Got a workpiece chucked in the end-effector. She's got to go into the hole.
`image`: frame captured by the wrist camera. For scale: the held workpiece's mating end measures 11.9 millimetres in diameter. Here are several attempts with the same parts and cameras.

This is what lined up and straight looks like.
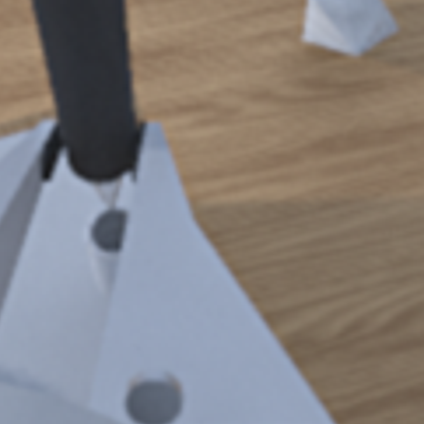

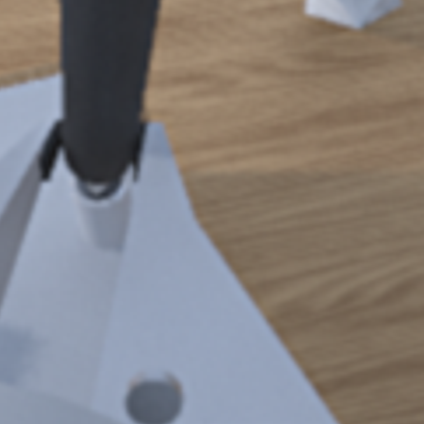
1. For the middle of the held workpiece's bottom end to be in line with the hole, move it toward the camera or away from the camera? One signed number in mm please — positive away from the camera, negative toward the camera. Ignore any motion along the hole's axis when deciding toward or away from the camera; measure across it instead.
+4.2

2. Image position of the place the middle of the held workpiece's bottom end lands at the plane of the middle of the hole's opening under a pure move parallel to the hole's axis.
(97,194)

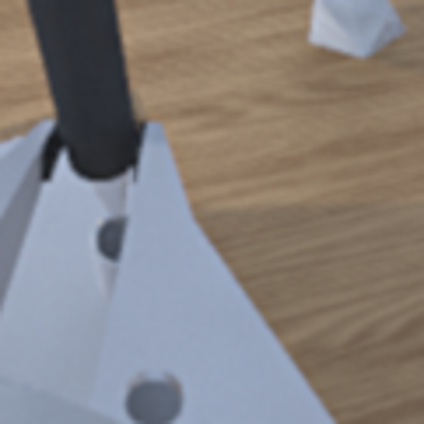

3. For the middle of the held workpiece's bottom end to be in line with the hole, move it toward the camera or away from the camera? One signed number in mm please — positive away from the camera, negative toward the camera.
0.0

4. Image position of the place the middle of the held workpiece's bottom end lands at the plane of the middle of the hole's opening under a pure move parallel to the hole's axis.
(120,238)

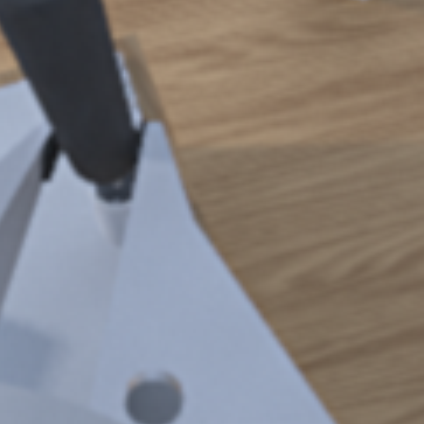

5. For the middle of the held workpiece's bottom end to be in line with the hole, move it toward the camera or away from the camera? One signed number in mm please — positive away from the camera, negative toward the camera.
+1.4

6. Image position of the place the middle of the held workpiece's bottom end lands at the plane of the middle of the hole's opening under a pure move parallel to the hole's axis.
(117,187)

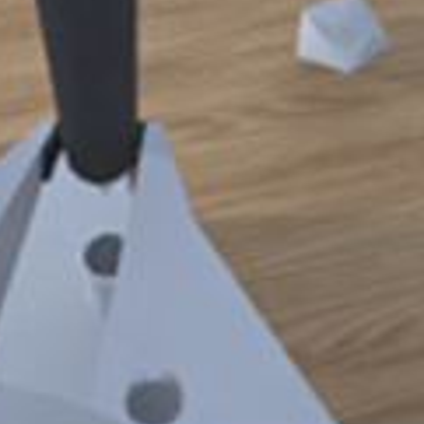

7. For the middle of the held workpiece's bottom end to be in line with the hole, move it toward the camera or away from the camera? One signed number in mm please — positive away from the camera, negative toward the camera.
-5.8

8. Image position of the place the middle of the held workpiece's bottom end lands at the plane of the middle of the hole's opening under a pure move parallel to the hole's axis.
(112,232)

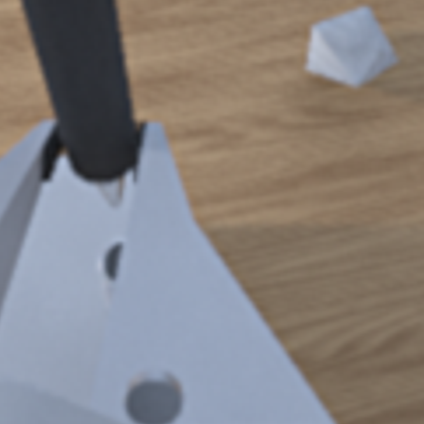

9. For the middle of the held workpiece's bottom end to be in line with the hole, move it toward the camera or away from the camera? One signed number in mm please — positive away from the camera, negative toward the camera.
+1.9

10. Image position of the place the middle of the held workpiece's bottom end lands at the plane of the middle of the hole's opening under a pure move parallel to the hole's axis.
(124,268)

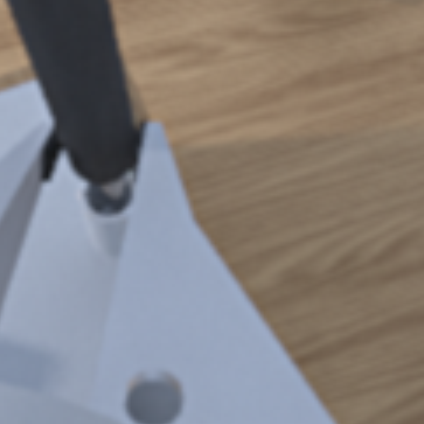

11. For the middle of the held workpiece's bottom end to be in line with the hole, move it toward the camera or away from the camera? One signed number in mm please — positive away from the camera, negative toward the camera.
+0.9

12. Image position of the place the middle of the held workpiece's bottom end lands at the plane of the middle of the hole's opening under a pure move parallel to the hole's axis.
(116,194)

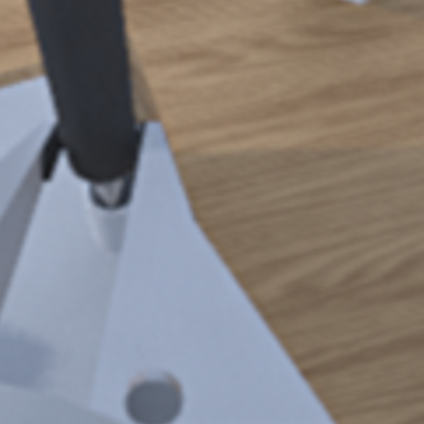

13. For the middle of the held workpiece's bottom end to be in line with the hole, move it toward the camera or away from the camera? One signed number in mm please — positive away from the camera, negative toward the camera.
+3.8

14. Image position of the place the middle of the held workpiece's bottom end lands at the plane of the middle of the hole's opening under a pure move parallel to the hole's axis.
(112,202)
